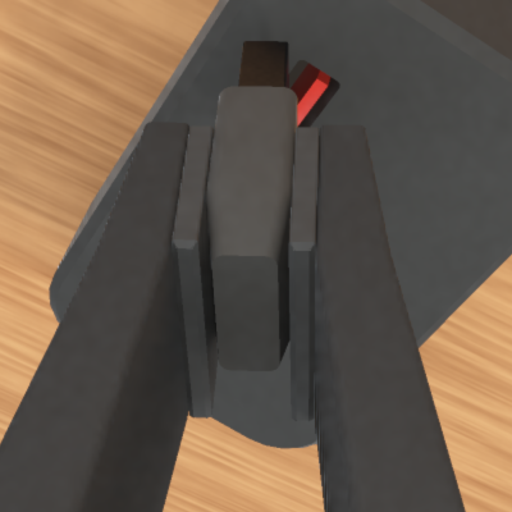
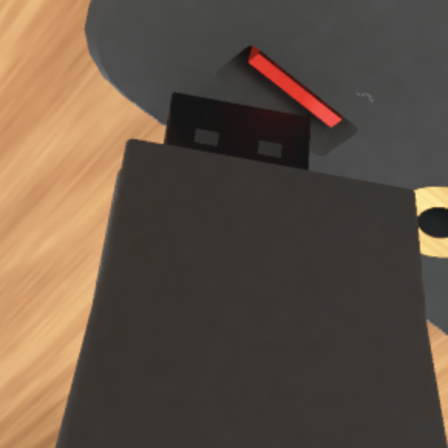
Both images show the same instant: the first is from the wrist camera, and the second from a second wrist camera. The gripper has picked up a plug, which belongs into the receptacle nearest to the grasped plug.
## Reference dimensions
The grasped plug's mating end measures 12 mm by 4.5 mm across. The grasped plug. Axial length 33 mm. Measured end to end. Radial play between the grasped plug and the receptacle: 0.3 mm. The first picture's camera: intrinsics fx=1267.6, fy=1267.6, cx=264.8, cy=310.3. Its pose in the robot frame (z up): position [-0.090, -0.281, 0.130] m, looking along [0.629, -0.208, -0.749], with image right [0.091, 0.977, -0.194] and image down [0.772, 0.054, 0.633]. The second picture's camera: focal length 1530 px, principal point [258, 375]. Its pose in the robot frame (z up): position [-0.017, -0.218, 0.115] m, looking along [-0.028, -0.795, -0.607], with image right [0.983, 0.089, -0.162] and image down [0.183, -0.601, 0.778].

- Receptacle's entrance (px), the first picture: [290, 113]
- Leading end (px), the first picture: [267, 90]
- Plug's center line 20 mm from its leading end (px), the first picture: [255, 218]
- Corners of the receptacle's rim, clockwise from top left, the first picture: [300, 57], [342, 84], [280, 166], [240, 142]
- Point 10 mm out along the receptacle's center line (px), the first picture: [272, 166]
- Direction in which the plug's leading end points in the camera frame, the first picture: [0.05, -0.71, 0.71]
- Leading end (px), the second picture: [237, 124]
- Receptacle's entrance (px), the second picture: [287, 102]
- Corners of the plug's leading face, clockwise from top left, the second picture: [172, 89], [311, 115], [301, 157], [164, 132]
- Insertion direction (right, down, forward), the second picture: [0.16, -0.78, 0.61]
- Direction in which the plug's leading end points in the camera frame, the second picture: [0.05, -0.71, 0.71]
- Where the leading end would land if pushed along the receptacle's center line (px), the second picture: [241, 109]
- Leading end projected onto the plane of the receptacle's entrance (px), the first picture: [270, 81]
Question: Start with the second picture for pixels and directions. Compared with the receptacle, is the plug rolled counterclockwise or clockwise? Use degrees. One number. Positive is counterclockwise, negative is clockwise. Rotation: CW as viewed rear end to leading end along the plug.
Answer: 31.2
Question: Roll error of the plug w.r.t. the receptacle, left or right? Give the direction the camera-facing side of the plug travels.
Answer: Left
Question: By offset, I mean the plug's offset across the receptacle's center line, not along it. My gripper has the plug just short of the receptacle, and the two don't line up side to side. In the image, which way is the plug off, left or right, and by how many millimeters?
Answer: Left, 4 mm
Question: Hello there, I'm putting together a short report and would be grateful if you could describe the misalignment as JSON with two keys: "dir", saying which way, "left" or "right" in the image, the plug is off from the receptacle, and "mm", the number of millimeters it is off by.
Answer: {"dir": "left", "mm": 4}
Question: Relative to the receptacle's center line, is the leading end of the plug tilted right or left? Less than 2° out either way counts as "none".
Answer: Left
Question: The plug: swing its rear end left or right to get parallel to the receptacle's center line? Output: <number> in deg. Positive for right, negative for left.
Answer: -4.9
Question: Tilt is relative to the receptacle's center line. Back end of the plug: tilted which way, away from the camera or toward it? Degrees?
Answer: Toward the camera, 8.1°
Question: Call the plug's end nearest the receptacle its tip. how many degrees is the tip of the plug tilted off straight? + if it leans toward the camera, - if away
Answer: -8.1°
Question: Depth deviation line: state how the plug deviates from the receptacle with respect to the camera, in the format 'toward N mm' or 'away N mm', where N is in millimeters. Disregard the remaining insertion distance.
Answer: away 2 mm
